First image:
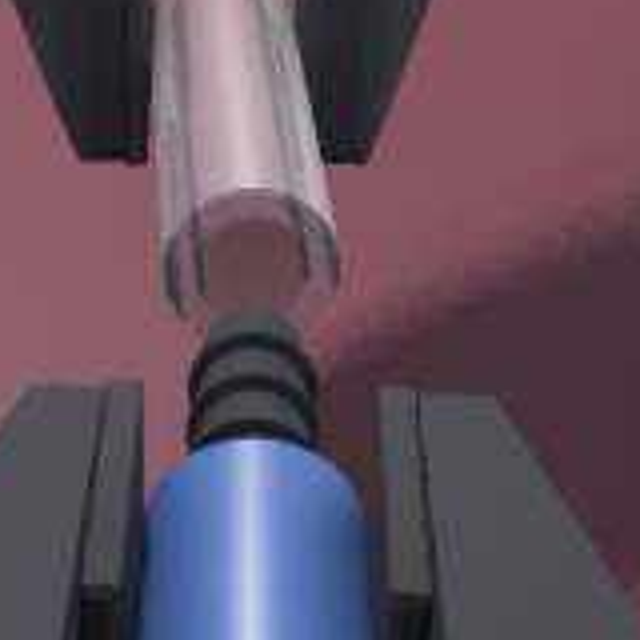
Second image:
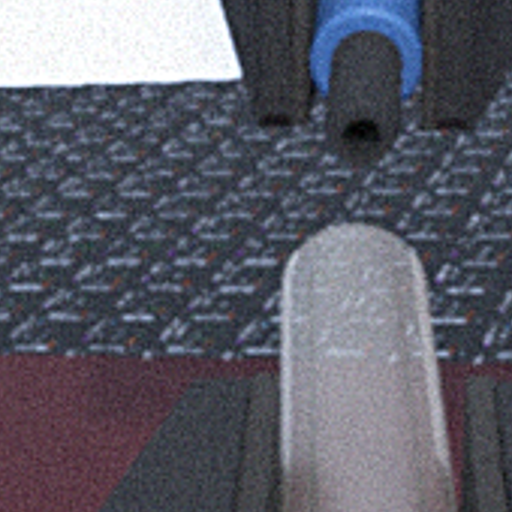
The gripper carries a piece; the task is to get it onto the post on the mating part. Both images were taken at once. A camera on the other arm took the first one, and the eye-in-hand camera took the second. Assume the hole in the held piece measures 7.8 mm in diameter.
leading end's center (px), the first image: (252, 271)
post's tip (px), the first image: (252, 352)
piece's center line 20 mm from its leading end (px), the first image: (236, 147)
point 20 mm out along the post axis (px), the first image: (251, 204)
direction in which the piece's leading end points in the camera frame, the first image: [0.04, 0.56, -0.83]
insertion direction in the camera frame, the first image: [-0.01, 0.56, -0.83]
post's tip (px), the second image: (362, 137)
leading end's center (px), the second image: (353, 287)
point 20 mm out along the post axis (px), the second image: (356, 233)
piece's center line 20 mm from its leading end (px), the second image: (361, 413)
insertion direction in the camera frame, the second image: [0.04, -0.53, 0.85]
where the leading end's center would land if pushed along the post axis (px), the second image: (359, 187)
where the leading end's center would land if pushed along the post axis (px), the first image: (253, 425)

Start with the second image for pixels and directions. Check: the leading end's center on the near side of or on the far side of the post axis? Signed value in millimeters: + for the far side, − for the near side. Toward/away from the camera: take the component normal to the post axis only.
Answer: 4.9

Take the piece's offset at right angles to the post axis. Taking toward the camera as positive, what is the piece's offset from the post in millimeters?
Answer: -4.9 mm

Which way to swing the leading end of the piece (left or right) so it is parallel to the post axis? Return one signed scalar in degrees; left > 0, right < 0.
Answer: -3
